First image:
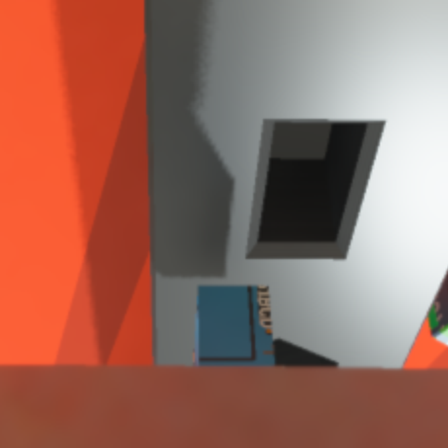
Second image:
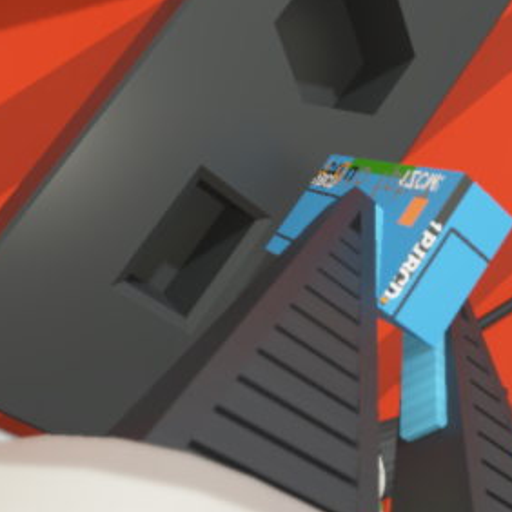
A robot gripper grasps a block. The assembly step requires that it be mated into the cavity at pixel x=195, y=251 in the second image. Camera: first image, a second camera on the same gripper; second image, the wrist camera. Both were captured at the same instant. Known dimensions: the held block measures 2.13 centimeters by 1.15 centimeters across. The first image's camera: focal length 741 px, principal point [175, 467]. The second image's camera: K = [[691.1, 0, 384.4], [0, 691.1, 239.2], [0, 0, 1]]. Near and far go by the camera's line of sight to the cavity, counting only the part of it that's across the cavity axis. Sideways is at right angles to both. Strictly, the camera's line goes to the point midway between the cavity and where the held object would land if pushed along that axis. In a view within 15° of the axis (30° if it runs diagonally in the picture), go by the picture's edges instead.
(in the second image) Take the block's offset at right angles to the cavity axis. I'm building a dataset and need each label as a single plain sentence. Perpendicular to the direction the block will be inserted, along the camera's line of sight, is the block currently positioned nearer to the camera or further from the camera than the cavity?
It is positioned further from the camera.
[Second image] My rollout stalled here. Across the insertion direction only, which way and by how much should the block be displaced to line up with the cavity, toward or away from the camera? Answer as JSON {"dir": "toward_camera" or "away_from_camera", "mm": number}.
{"dir": "toward_camera", "mm": 15}
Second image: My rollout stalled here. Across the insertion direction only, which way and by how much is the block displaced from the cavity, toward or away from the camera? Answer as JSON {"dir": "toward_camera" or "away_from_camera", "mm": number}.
{"dir": "away_from_camera", "mm": 15}
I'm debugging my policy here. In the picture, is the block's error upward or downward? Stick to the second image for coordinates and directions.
Upward
